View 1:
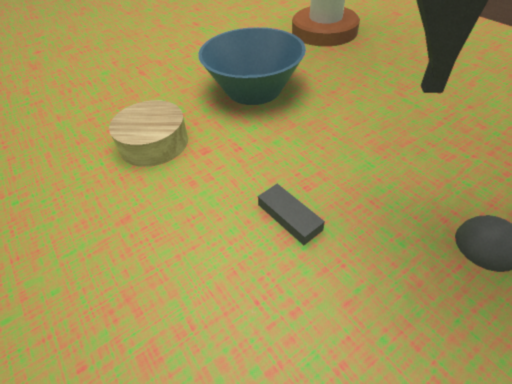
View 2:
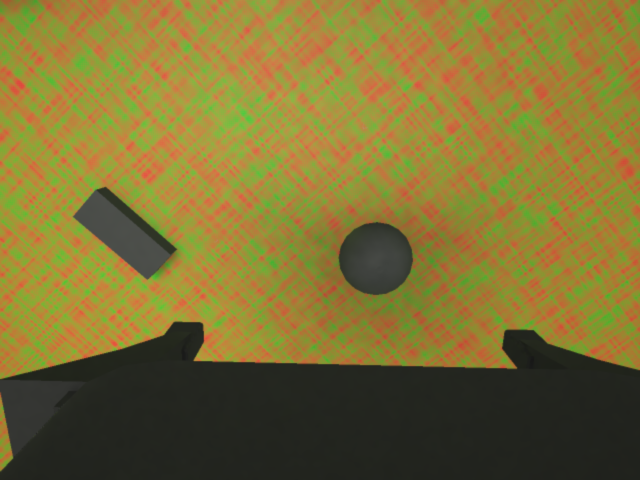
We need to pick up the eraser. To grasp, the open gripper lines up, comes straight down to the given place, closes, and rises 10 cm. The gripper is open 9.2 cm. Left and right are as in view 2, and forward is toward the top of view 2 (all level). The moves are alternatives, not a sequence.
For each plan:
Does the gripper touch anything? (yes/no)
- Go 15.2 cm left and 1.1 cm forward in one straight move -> no
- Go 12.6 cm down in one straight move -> yes
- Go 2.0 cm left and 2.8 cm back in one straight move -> no
